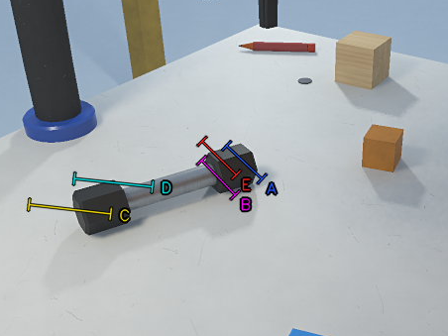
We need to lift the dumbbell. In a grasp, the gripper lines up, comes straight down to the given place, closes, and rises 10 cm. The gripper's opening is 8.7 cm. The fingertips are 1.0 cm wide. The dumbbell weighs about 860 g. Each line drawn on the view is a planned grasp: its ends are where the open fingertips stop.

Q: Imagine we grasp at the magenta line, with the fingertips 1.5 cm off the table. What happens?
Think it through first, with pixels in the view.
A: Open fingertips: [201, 160] and [235, 194]
Way in: clear.
The fingers overlap it by 2.5 cm from their tips.
Width at the pads: 4.6 cm
Once gripped, the pads press on it head-on.
Weight: about 860 g
Center of mass: [168, 186], 5.6 cm horizontally from the middle of where it's gripped
That's more twist than the pads can resist.
Answer: It swings in the fingers, since they grip too far from its center of mass.
